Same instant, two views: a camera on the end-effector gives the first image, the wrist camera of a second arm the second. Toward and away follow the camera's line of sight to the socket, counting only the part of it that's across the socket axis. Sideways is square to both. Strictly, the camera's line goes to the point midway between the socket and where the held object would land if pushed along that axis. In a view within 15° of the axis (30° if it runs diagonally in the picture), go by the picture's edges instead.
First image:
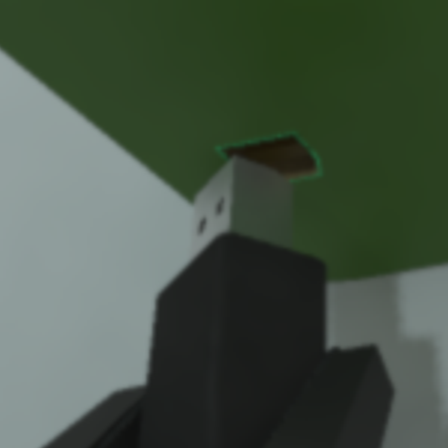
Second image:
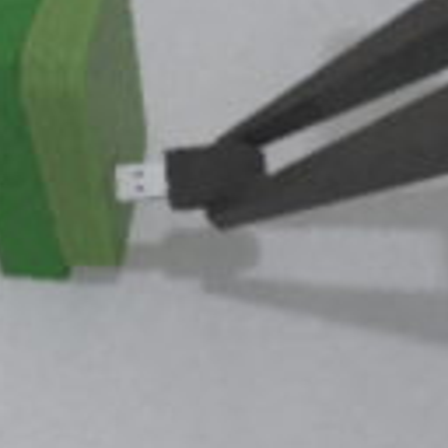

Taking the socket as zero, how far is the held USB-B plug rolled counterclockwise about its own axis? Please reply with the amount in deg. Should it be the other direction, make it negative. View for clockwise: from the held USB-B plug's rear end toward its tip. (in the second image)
31

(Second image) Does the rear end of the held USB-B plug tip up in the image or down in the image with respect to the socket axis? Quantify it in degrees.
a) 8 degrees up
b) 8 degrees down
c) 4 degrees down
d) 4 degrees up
a

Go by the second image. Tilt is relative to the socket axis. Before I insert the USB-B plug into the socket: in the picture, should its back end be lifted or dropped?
Dropped

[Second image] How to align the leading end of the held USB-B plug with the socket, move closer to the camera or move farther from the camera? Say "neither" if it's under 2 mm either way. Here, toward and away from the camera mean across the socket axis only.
neither

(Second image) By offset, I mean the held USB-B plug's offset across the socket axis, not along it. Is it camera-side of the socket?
Yes.

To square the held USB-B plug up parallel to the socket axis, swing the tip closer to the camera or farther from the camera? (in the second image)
farther

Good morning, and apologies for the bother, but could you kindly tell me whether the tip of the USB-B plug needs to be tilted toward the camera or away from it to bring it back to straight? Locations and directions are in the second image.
Away
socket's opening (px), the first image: (275, 160)
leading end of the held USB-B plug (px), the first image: (247, 185)
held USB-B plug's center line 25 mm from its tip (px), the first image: (236, 391)
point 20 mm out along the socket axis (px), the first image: (249, 331)
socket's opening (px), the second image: (115, 169)
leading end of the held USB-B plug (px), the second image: (118, 186)
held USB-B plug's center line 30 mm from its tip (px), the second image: (243, 173)
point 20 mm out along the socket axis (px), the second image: (197, 172)
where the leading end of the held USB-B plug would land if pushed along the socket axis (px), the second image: (113, 186)
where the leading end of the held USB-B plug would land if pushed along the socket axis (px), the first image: (249, 176)

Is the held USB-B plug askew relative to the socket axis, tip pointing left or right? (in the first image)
left

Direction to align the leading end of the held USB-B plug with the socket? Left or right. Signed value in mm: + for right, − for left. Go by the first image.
2

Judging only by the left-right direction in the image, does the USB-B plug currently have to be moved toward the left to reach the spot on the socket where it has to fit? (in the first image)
No
